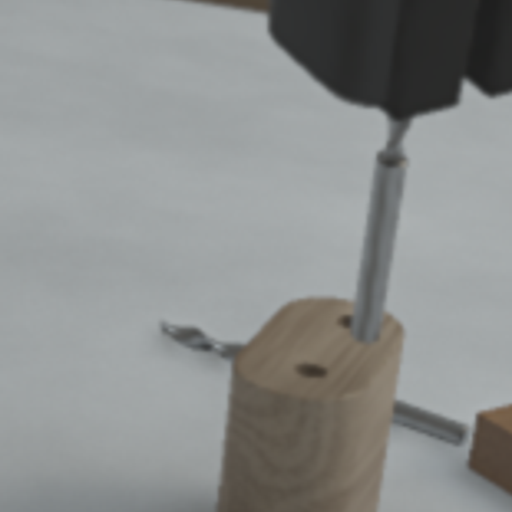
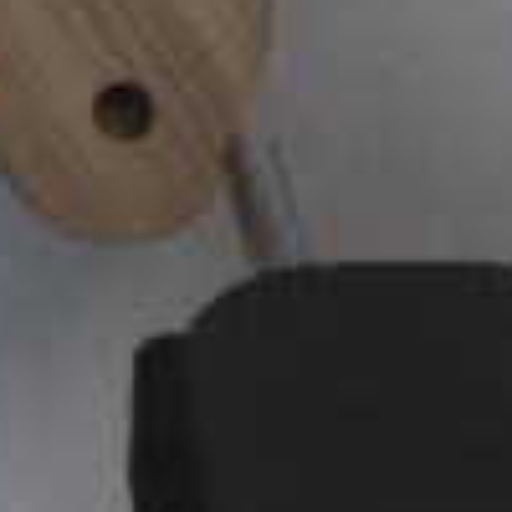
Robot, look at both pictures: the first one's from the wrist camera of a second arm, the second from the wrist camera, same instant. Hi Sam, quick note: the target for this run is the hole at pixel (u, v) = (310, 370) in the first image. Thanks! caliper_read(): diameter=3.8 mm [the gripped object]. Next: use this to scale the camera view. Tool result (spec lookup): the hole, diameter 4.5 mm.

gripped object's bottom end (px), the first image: (364, 336)
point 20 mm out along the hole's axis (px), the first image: (329, 226)
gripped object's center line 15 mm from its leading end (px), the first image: (379, 238)
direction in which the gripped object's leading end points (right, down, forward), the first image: [-0.19, 0.69, 0.70]
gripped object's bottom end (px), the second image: (250, 154)
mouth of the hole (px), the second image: (122, 113)
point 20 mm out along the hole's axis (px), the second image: (81, 201)
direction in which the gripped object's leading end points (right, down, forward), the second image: [-0.01, -0.56, 0.83]
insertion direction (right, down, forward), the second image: [0.19, -0.41, 0.89]
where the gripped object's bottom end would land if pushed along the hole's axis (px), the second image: (260, 117)
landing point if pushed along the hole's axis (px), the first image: (355, 399)
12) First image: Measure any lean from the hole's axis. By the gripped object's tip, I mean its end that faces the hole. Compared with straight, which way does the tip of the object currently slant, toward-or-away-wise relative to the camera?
Away from the camera
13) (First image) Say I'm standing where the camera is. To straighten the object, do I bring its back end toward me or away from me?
Away
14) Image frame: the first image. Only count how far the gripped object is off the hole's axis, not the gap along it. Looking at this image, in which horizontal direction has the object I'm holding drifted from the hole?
To the right.
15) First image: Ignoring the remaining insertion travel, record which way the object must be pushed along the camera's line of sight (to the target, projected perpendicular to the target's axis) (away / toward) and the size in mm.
Away, 7.2 mm
